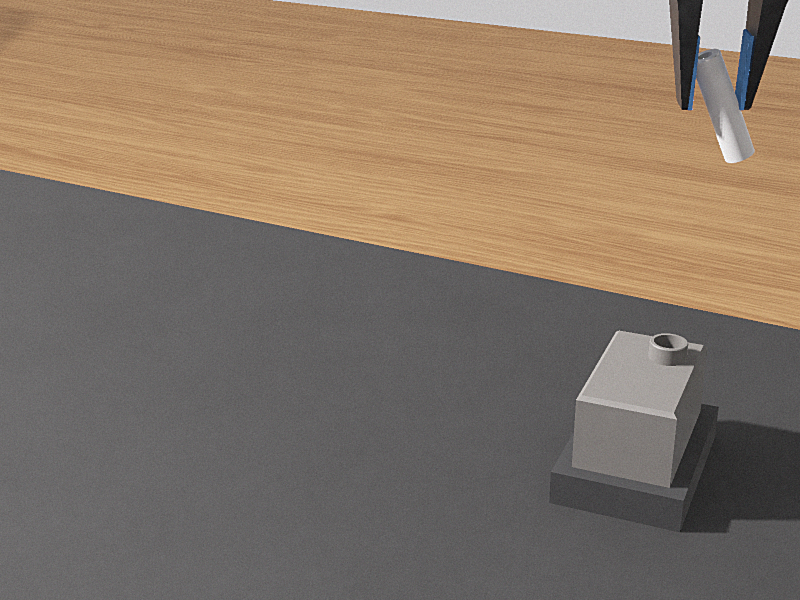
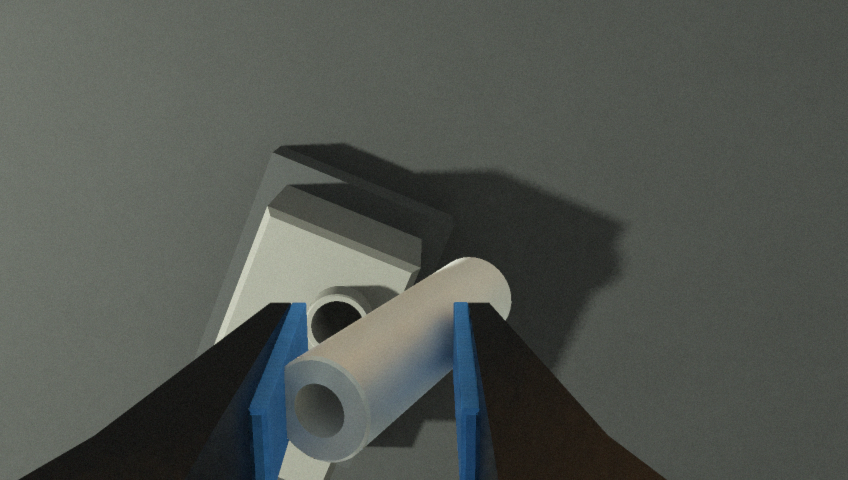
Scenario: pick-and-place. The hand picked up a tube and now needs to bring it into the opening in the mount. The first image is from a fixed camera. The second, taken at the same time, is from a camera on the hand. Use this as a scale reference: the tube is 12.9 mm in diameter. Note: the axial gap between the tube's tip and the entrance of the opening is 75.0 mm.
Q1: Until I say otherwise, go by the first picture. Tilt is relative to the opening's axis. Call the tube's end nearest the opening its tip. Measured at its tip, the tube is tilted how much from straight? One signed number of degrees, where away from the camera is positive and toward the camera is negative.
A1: +7°

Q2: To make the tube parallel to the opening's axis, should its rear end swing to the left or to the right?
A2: right

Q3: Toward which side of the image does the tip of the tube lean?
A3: Right

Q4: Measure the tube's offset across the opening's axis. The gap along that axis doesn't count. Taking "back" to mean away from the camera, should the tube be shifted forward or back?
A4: forward

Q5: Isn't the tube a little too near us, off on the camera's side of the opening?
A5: No
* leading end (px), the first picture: [739, 155]
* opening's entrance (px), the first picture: [669, 341]
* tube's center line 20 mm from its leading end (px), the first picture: [725, 114]
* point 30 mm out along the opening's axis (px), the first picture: [675, 278]
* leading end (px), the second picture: [473, 296]
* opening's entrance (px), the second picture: [337, 326]
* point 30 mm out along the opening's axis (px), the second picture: [323, 370]
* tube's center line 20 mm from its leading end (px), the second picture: [421, 334]
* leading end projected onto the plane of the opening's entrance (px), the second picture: [458, 207]
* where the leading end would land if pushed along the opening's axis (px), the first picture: [721, 311]

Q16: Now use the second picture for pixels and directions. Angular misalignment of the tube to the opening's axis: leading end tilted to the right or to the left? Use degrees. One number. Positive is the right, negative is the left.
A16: 24

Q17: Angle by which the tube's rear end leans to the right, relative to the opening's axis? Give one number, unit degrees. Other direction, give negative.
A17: -24
